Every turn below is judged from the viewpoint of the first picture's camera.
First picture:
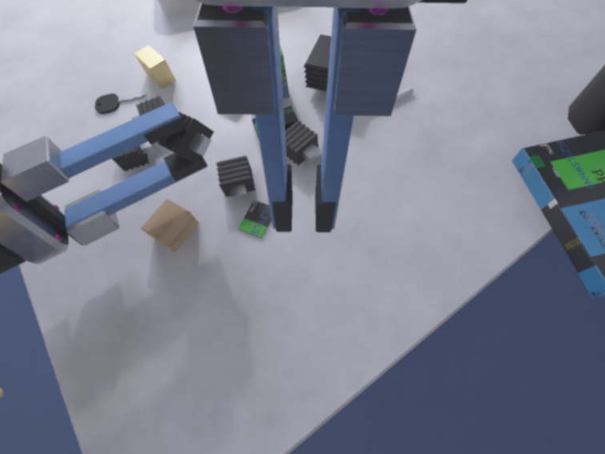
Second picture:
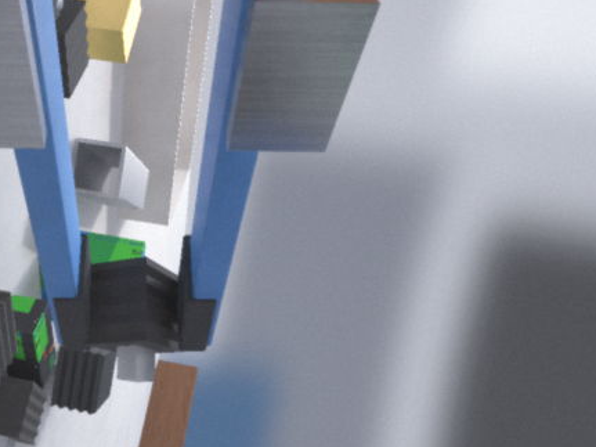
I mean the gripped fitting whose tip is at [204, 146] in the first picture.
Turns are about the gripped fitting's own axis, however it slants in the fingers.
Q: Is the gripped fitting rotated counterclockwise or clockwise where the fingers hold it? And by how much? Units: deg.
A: 28° counterclockwise
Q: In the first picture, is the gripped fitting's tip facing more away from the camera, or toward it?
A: Toward
